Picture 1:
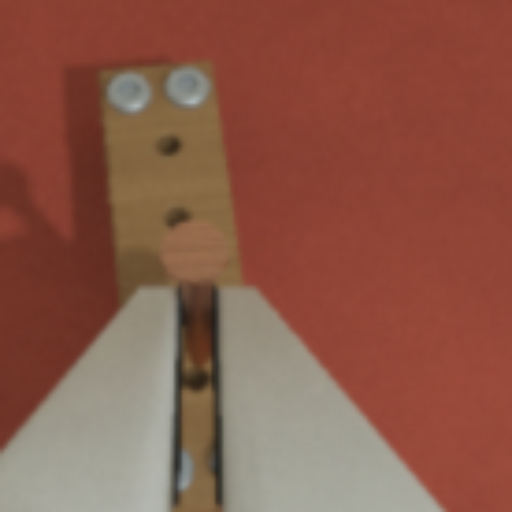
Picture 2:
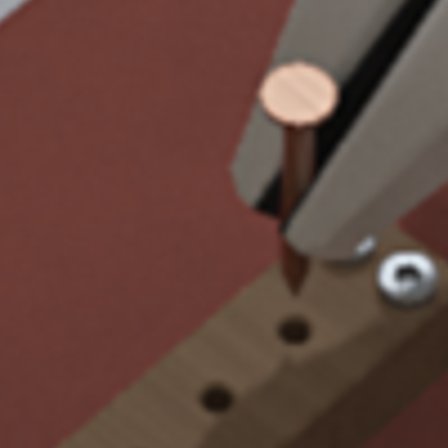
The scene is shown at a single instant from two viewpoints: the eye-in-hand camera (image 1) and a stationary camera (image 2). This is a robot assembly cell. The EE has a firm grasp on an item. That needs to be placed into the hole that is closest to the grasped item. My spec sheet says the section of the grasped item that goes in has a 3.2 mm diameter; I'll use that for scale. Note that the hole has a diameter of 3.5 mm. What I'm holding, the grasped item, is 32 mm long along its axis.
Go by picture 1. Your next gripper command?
Shift the item 0.5 mm to the left. Then slide it straight in.
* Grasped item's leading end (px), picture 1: (200, 367)
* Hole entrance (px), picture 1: (195, 377)
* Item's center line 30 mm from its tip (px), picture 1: (194, 259)
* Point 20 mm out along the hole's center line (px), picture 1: (195, 317)
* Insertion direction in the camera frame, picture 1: [0.00, 0.39, 0.92]
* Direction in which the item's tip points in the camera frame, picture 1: [0.02, 0.41, 0.91]
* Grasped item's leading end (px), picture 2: (295, 296)
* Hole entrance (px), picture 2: (294, 330)
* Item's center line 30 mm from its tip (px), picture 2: (298, 107)
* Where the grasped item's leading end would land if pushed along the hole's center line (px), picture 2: (294, 325)
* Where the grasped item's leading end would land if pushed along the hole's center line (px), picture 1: (199, 380)

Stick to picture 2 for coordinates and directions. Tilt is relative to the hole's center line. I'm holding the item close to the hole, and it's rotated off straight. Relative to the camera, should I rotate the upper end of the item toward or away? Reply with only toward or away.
away

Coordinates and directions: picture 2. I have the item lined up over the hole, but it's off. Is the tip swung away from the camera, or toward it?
Away from the camera.

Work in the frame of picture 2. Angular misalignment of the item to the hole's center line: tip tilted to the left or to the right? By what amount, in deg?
0°

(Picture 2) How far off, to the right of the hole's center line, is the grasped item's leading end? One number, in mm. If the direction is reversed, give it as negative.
-0.1
